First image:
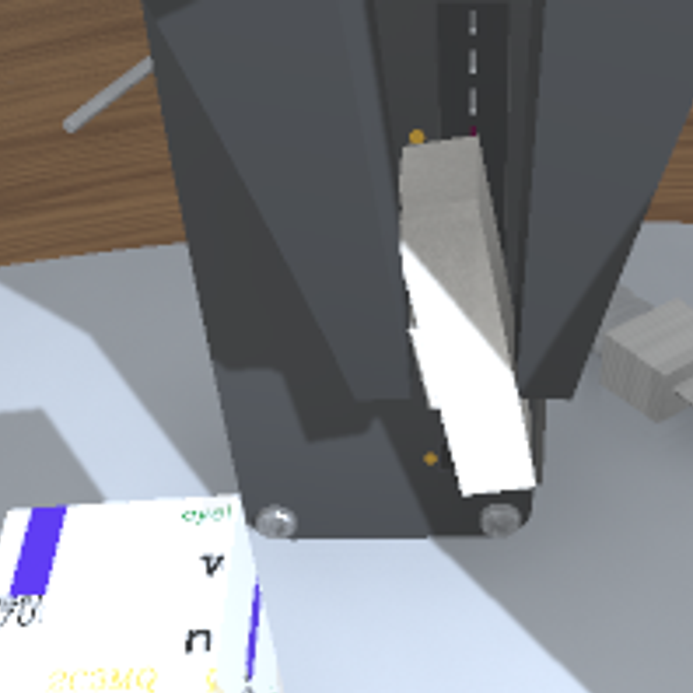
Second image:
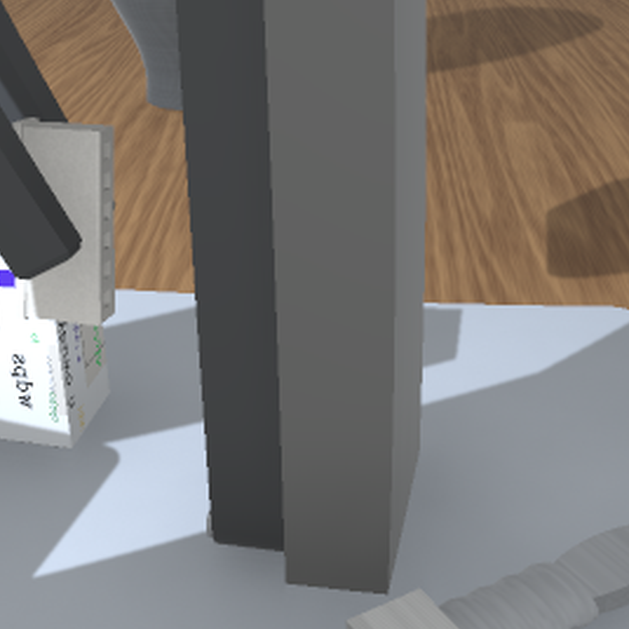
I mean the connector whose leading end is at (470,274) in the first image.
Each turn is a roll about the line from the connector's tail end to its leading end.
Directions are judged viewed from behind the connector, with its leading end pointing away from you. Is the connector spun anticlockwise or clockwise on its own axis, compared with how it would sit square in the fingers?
Anticlockwise
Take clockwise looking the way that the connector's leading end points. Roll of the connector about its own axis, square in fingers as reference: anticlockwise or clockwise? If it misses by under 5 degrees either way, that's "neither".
Anticlockwise
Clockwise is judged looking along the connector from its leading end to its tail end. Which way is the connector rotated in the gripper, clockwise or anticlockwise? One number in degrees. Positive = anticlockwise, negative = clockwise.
-10
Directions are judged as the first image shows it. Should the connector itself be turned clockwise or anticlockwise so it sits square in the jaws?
Clockwise
